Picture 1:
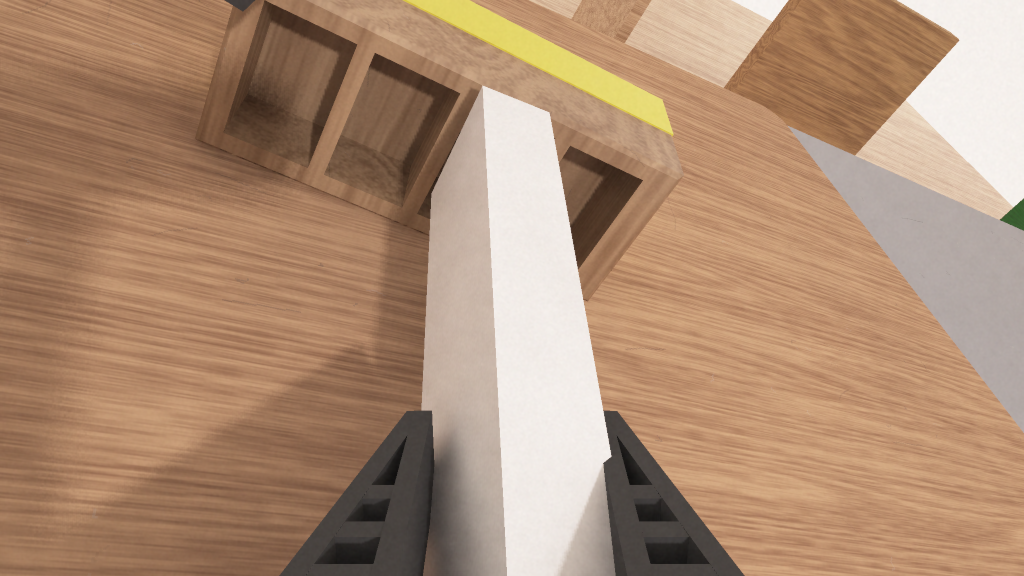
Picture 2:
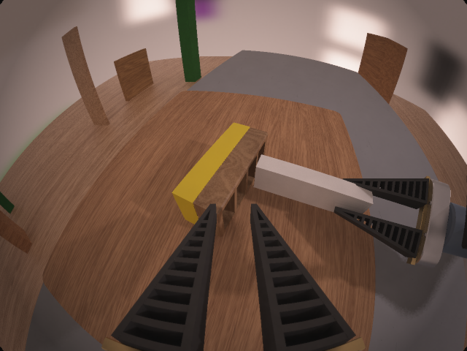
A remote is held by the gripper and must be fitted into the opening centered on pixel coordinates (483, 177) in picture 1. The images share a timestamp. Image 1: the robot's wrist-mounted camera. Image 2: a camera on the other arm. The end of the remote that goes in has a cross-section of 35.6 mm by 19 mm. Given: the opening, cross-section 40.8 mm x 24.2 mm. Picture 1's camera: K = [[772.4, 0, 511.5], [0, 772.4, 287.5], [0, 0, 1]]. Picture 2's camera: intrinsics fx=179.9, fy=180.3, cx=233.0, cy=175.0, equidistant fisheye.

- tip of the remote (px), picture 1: (488, 153)
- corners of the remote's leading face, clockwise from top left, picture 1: (482, 85), (549, 111), (493, 214), (431, 193)
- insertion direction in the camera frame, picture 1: [0.01, -0.63, 0.77]
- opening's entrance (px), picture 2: (251, 173)
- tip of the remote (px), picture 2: (257, 171)
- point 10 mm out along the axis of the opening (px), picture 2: (259, 176)
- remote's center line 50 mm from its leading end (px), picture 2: (300, 184)
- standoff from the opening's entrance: 7 mm
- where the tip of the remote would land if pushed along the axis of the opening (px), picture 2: (251, 169)
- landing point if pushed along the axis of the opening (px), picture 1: (489, 140)

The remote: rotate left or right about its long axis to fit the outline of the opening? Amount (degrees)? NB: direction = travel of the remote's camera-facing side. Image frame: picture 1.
right, 2 degrees

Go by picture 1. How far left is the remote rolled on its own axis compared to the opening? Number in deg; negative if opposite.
2

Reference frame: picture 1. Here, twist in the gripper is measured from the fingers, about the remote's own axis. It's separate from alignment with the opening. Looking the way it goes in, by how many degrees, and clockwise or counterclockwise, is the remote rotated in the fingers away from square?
It's rotated 25° clockwise away from square.

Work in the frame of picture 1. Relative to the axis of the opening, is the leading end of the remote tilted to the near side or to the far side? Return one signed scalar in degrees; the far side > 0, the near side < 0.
-2

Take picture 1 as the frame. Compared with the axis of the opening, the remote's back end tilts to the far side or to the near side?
far side

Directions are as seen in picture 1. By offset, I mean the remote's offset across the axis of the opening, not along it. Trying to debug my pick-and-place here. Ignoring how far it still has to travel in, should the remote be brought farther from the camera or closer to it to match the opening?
Farther

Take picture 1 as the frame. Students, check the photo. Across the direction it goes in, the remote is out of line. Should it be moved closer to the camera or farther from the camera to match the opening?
Farther

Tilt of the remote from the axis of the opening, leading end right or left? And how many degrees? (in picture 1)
left, 4 degrees

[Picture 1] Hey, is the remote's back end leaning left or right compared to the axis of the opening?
right

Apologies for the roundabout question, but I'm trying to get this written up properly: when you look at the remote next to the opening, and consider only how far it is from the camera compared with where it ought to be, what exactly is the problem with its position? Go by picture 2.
It's too close to the camera

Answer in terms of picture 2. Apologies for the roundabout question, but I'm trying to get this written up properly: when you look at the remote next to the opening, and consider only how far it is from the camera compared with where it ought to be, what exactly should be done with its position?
Move it farther from the camera

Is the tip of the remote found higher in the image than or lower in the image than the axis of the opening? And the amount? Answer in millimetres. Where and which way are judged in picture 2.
higher, 4 mm
